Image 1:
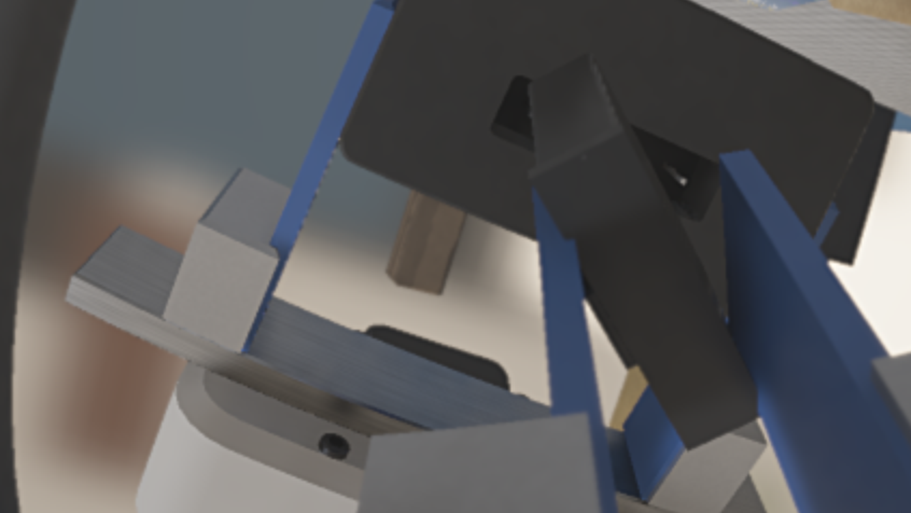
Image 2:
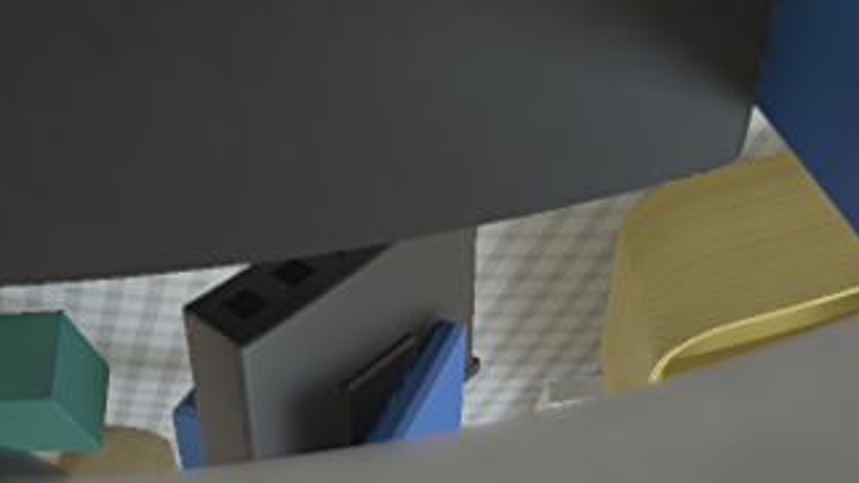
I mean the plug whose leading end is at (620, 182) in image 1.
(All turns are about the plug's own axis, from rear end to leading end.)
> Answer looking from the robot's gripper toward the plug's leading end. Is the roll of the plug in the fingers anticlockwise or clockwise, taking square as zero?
Anticlockwise

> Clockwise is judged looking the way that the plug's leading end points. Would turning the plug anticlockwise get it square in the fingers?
No

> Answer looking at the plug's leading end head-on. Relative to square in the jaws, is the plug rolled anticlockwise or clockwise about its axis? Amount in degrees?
Clockwise, 20.0 deg

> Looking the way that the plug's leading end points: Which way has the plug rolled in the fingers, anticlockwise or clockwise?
Anticlockwise
